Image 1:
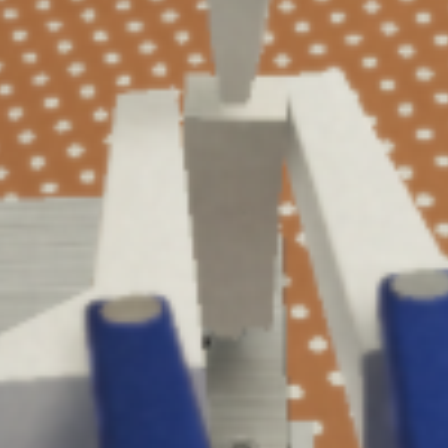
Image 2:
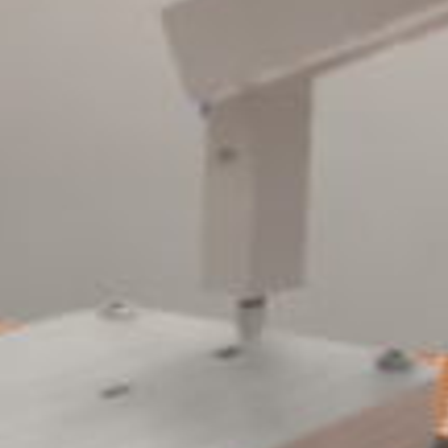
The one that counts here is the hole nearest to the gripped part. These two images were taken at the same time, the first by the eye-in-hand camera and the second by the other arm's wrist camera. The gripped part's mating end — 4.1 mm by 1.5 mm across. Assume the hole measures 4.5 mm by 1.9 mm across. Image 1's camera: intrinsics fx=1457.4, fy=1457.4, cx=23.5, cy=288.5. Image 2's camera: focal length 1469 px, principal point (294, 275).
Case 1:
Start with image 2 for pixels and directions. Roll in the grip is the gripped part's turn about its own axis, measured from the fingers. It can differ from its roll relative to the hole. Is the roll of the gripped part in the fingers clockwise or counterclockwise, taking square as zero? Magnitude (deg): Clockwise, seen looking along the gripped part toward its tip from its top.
Unclear from this view: probably between 26.0° clockwise and 9.0° counterclockwise. A closer look or another angle would help.

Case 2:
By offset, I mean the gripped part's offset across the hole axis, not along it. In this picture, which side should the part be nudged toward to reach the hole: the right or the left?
It should be nudged toward the left.

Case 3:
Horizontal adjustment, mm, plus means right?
-2.5 mm

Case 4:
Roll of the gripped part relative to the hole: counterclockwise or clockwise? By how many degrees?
Can't tell exactly from this view: somewhere between 24.0° clockwise and 10.0° counterclockwise. A closer look or another angle would help.

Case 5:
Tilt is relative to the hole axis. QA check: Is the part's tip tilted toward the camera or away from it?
The tip is tilted 2.2° toward the camera.

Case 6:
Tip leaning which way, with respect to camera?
Toward the camera.

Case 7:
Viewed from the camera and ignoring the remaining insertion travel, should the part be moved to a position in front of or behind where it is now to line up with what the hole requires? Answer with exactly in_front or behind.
in_front
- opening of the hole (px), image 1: (192, 341)
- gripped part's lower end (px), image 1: (227, 335)
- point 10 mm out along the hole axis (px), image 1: (188, 290)
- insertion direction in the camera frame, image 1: [0.13, 0.65, 0.74]
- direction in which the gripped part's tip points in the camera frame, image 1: [0.08, 0.66, 0.75]
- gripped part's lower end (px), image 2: (250, 336)
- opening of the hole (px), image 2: (228, 352)
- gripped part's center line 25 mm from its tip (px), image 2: (259, 117)
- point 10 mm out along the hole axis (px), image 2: (229, 264)
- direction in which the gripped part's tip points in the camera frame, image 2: [-0.05, 0.99, 0.16]
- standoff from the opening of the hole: 1.0 mm
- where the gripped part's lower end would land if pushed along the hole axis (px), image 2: (250, 344)
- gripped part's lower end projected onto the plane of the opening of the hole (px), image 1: (227, 340)

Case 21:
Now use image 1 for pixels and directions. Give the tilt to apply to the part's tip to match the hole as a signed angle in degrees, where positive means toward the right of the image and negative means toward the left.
+2.6°

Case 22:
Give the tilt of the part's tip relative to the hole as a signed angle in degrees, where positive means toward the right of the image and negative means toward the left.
-2.6°
